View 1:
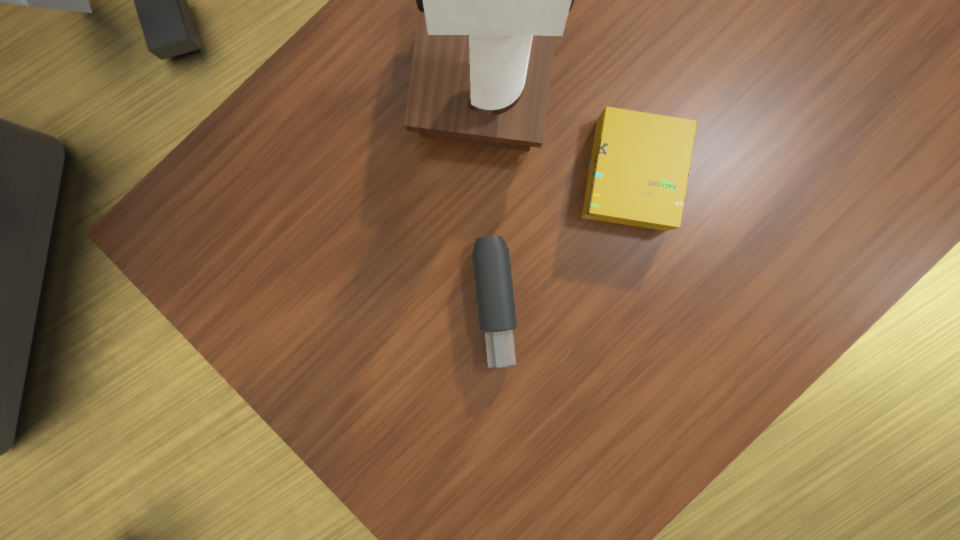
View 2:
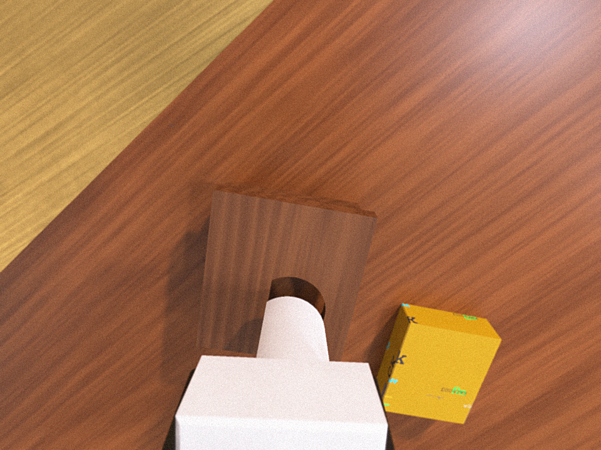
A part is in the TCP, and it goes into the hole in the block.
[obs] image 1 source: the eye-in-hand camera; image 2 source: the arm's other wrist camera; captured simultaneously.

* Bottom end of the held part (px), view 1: [490, 77]
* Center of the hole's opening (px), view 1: [490, 81]
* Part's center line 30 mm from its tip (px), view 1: [493, 24]
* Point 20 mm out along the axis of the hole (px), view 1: [492, 58]
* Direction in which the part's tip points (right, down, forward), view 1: [0.00, 0.16, 0.99]
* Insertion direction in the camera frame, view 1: [0.00, 0.01, 1.00]
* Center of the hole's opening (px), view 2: [288, 309]
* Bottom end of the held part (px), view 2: [286, 331]
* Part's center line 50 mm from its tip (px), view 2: [281, 431]
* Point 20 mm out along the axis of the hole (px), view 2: [286, 343]
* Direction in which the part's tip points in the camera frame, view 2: [-0.01, -0.21, 0.98]
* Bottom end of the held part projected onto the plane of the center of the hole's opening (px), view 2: [287, 316]
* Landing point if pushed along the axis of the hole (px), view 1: [490, 88]

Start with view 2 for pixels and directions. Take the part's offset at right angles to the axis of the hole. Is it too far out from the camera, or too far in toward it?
Too far out from the camera, 3 mm.

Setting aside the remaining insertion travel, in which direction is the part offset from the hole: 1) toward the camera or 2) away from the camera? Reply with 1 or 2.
2

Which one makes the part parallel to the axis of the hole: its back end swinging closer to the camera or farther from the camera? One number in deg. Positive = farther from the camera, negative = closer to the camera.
9

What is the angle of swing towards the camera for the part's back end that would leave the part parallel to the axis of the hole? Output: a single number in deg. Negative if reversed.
-9

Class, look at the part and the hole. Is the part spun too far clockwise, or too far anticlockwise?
anticlockwise

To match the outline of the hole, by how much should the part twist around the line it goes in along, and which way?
Clockwise, 7°.
